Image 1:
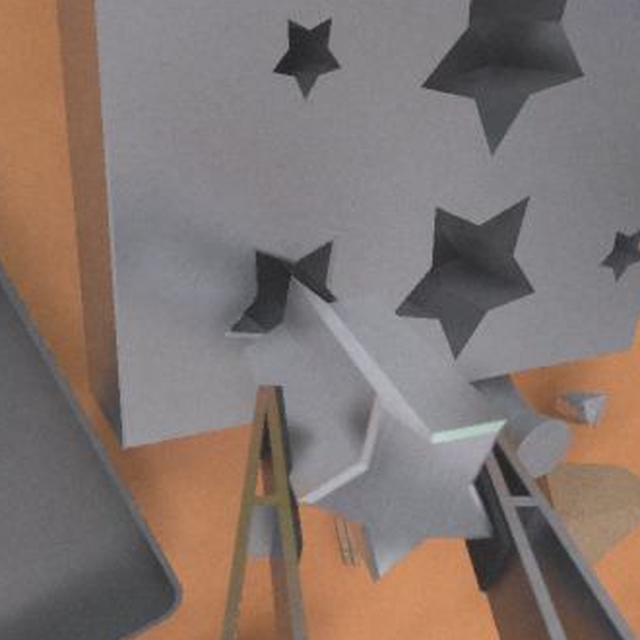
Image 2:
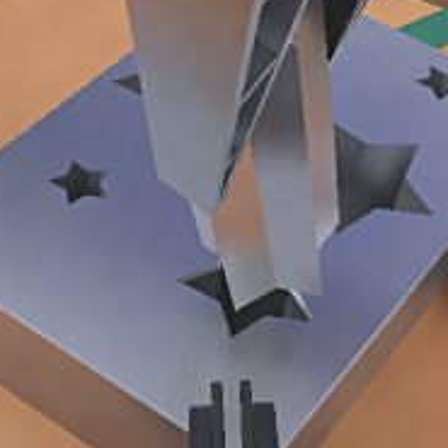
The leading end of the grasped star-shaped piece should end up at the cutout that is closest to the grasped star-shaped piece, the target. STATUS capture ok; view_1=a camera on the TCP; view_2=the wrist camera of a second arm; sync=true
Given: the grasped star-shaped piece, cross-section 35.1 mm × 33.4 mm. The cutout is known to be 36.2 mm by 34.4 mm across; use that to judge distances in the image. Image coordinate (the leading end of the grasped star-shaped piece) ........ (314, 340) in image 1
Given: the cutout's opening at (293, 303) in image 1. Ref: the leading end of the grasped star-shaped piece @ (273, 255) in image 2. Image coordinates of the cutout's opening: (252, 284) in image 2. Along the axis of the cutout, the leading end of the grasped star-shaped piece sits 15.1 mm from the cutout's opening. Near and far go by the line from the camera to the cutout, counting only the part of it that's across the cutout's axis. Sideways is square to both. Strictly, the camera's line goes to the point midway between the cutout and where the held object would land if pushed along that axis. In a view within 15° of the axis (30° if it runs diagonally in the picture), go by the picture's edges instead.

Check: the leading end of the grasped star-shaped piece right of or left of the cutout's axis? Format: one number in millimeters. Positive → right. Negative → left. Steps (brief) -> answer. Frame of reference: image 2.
Tip at (273, 255), cutout at (252, 284)
Gap along the axis ≈ 15.1 mm
Pushed straight in, it lands at (264, 294)
Its miss has a component of 14.0 px right
Scale that way ≈ 3.71 px/mm
Offset = 14.0 / 3.71 = 3.8 mm
Answer: 3.8
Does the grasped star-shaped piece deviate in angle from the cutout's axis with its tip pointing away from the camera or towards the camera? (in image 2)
Away
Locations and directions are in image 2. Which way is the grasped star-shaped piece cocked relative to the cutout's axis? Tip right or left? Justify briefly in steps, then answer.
Tip at (273, 255)
30 mm back along its center line: (259, 182)
If it were straight, that would be at (294, 162)
The difference has a component of 29.7 px left
At about 4.42 px/mm, that's 29.7 / 4.42 = 6.7 mm
Its tail end leans asin(6.7 / 30) = 13° that way, so its tip points right
Answer: Right
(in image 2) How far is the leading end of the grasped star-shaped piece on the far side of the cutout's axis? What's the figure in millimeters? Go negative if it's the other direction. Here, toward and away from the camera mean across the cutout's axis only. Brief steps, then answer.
Image 2: tip at (273, 255), cutout at (252, 284)
Image 1: tip at (314, 340), cutout at (293, 303)
Let g be the gap along the axis, d the offset away from image 2's camera, and s the offset to the right in image 2
s ≈ 3.8 mm
In image 2 it looks 8.1 mm out along the axis: 0.68 g + 0.73 d - 0.01 s = 8.1
In image 1 it looks 4.3 mm across the axis (down is positive): -0.89 d + 0.45 s = 4.3
Solving: g = 15.1 mm, d = -2.9 mm
Answer: -2.9
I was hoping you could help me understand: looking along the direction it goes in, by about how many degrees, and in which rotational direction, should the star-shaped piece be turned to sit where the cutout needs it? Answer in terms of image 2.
15° counterclockwise
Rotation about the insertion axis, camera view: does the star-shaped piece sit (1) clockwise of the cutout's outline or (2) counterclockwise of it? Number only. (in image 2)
1
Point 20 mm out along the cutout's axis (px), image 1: (329, 329)
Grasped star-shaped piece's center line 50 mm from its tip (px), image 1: (361, 413)
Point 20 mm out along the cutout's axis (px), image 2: (263, 230)
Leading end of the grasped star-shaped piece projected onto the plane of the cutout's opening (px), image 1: (288, 319)
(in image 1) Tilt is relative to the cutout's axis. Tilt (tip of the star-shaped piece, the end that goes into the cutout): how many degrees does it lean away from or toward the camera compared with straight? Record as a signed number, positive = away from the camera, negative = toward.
18°
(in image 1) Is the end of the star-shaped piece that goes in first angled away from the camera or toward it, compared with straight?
away
